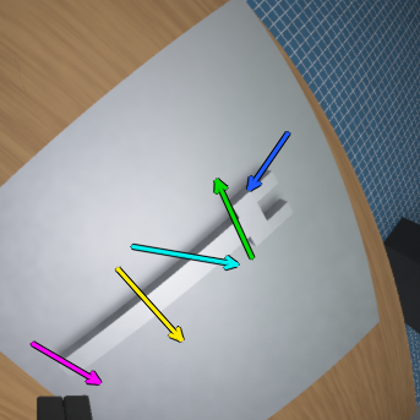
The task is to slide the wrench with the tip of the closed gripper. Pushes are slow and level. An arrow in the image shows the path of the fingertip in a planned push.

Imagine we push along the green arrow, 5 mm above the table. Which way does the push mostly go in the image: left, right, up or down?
up

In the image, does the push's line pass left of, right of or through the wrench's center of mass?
Right of it

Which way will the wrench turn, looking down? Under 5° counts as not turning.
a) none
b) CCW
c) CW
b
